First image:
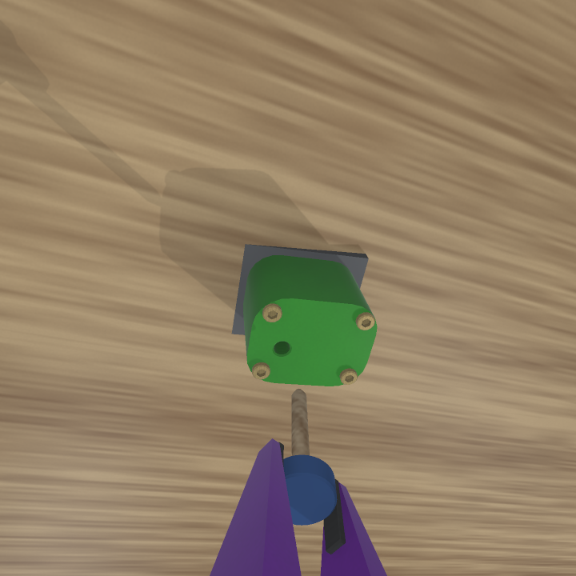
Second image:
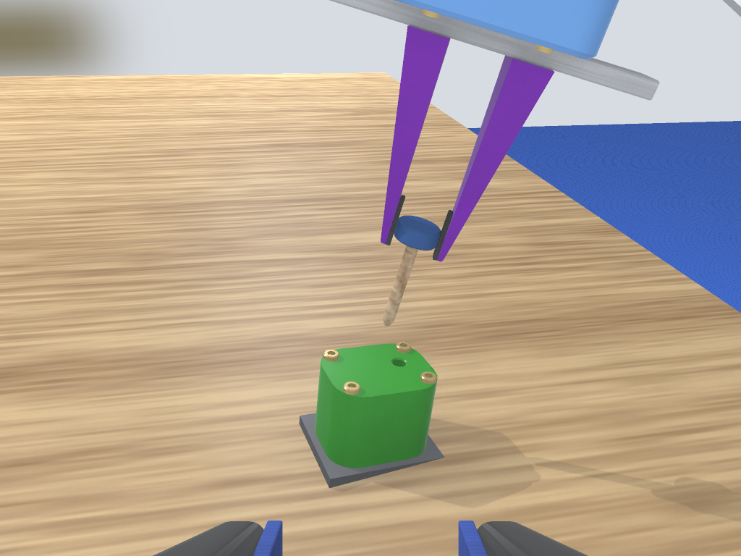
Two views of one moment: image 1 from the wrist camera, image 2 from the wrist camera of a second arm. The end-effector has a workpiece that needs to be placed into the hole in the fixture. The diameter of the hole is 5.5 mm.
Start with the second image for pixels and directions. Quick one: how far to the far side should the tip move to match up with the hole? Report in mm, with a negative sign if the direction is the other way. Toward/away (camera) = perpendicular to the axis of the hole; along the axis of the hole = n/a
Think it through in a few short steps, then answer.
The second image: tip at (386, 325), hole at (399, 362)
The first image: tip at (298, 391), hole at (282, 348)
Let g be the gap along the axis, d the offset away from the second image's camera, and s the offset to the right in the second image
s ≈ -6.9 mm
In the second image it looks 13.4 mm out along the axis: 0.86 g + 0.51 d + 0.01 s = 13.4
In the first image it looks 2.7 mm across the axis (right is positive): -0.72 d - 0.69 s = 2.7
Solving: g = 14.0 mm, d = 2.9 mm
=> -2.9
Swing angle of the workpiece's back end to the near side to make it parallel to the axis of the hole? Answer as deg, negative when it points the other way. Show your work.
If it were straight, the workpiece would be seen about 62° from end-on
It's seen about 62° from end-on
Its back end leans 62 - 62 = 0°
=> 0
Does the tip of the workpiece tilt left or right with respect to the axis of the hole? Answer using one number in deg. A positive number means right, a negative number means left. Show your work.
Tip at (386, 325)
30 mm back along its center line: (409, 256)
If it were straight, that would be at (395, 253)
The difference has a component of 13.9 px right
At about 2.72 px/mm, that's 13.9 / 2.72 = 5.1 mm
Its back end leans asin(5.1 / 30) = 10° that way, so its tip points left
=> -10
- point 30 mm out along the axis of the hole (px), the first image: (294, 413)
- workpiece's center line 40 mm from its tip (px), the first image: (301, 490)
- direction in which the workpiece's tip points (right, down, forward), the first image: [0.00, -0.39, 0.92]
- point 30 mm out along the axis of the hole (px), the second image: (409, 293)
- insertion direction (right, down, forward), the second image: [-0.10, 0.91, 0.40]
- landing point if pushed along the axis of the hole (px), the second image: (382, 356)
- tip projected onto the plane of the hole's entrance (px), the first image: (293, 363)
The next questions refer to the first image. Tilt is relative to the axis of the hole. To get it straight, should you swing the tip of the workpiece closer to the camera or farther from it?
closer
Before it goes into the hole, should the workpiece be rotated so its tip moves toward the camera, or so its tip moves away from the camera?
It should be rotated so its tip moves toward the camera.
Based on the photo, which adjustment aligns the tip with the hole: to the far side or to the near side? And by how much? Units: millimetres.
near side, 7.1 mm
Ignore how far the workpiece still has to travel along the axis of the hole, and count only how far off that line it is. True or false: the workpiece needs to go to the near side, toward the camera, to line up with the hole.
True
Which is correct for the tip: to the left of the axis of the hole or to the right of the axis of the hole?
right
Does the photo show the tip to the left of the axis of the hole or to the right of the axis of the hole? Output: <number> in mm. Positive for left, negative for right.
-2.6
